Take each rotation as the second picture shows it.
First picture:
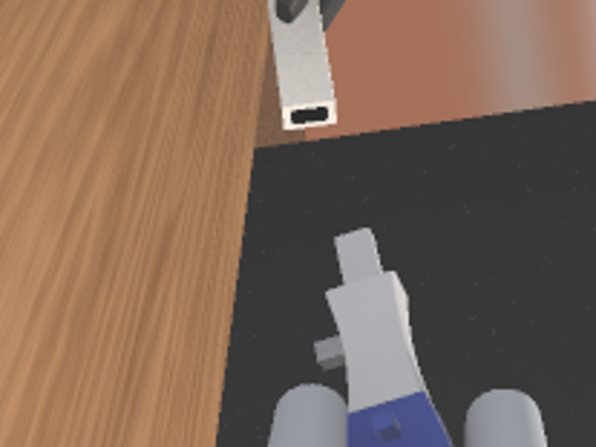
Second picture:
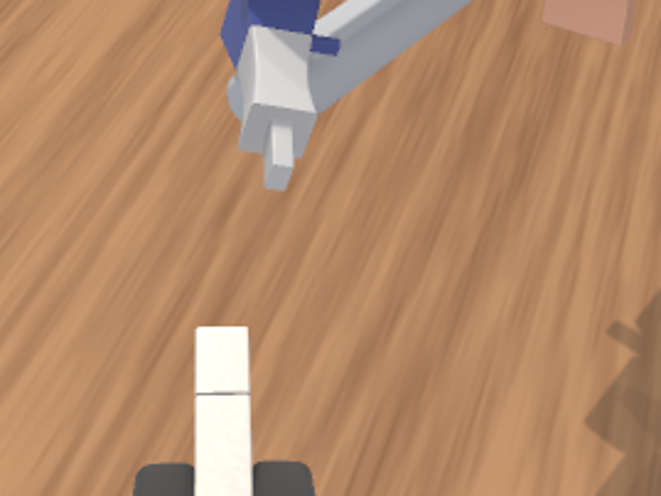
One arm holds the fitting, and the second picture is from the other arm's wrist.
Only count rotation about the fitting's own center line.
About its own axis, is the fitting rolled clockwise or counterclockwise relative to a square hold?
Clockwise
